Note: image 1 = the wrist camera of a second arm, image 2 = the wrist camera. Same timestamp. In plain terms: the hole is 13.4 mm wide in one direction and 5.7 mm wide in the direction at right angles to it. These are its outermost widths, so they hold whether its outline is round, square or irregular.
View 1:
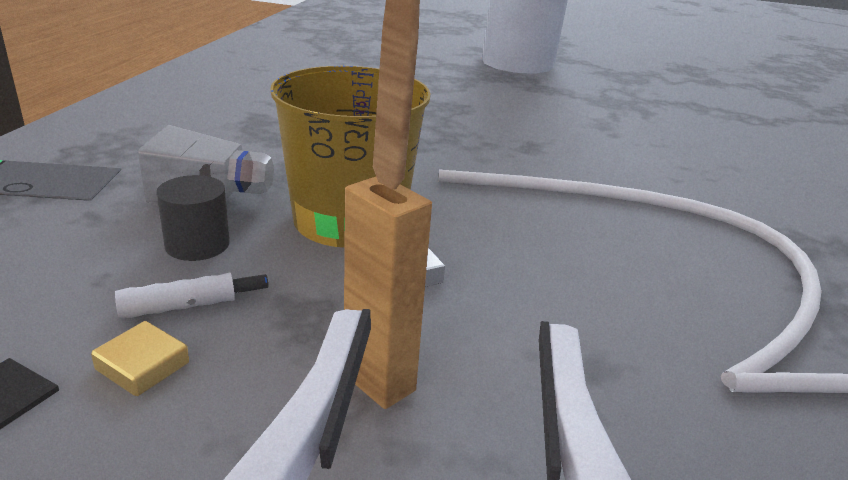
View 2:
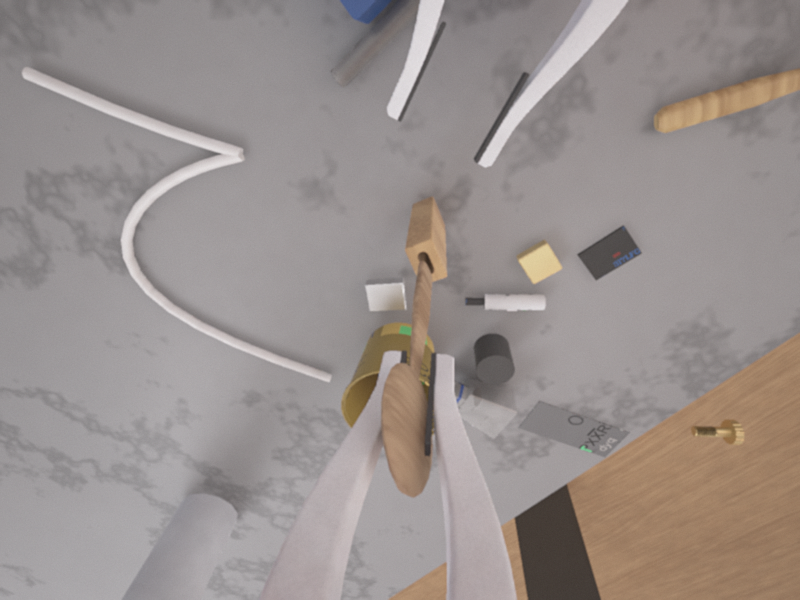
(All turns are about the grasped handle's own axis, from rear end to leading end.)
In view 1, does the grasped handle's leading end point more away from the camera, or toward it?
Away
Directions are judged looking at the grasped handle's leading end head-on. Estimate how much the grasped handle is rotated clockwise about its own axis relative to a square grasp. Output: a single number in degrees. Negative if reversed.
28
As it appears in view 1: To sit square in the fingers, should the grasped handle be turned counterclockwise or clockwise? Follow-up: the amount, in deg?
Clockwise, 28°
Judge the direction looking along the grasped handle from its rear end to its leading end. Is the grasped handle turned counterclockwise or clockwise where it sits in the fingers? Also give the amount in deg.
Counterclockwise, 28°
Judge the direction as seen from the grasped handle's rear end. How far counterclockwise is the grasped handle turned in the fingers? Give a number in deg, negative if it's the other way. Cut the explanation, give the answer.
28
